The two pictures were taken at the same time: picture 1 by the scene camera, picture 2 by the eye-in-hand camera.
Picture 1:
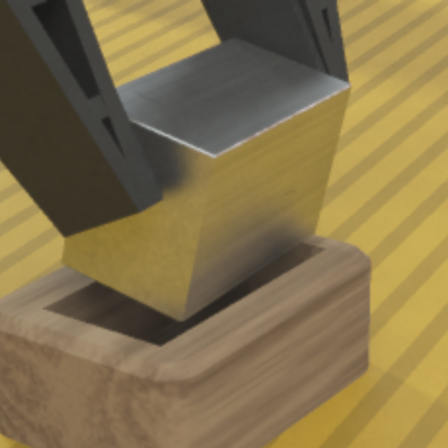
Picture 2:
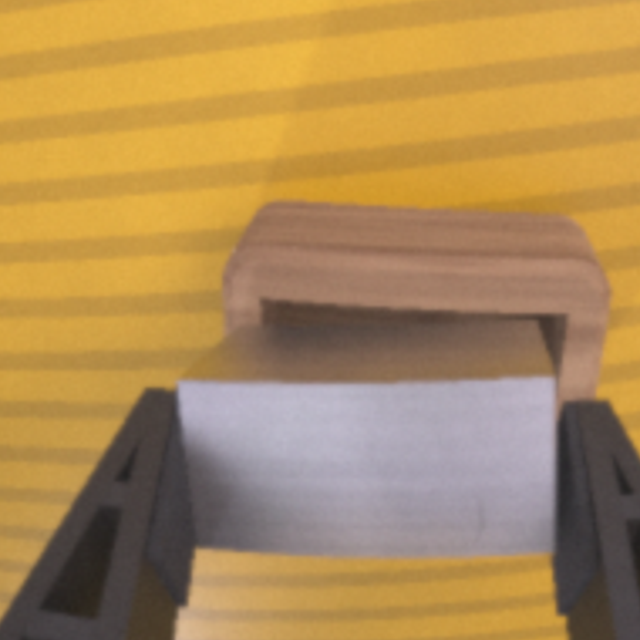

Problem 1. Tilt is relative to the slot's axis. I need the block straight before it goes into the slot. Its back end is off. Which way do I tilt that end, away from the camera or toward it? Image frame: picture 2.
Away from the camera.
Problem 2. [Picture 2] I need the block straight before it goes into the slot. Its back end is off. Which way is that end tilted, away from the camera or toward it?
Toward the camera.
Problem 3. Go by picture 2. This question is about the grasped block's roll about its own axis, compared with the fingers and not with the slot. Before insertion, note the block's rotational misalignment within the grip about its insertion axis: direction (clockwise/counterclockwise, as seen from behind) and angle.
Counterclockwise, 4°
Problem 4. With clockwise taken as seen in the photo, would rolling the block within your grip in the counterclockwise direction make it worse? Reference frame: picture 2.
Yes
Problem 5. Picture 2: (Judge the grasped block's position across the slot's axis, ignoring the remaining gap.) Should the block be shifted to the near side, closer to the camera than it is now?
Yes
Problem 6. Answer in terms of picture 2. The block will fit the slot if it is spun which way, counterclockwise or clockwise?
clockwise
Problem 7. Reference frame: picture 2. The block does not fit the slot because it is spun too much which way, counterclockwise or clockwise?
counterclockwise
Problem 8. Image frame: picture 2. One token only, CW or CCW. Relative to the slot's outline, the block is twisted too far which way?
CCW
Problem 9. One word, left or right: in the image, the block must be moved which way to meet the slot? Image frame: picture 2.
right
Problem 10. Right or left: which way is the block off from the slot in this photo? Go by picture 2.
It's off to the left.
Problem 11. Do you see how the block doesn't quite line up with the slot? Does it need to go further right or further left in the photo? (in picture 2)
It needs to go further right.
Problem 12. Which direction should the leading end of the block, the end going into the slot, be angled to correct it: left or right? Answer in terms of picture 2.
left
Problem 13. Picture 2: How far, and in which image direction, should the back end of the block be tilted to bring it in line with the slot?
3° to the right
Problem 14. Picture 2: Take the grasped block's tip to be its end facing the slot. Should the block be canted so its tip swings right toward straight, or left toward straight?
Left
